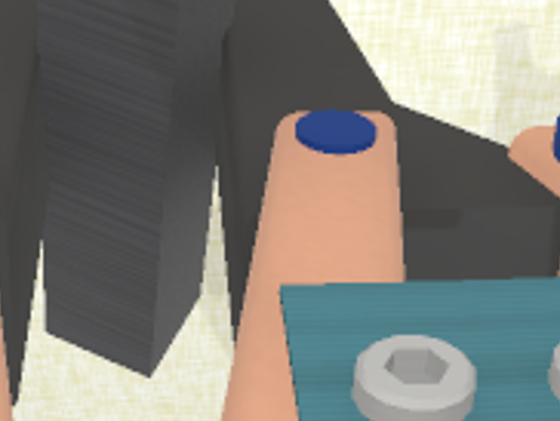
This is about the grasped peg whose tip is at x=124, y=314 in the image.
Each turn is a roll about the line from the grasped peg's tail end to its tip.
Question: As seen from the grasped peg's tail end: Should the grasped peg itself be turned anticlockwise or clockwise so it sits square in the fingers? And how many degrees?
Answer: Anticlockwise, 26 degrees

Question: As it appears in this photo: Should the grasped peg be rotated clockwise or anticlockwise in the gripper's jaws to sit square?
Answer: Anticlockwise

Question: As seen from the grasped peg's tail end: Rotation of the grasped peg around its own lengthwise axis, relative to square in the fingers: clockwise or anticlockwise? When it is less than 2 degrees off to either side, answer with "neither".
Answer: Clockwise
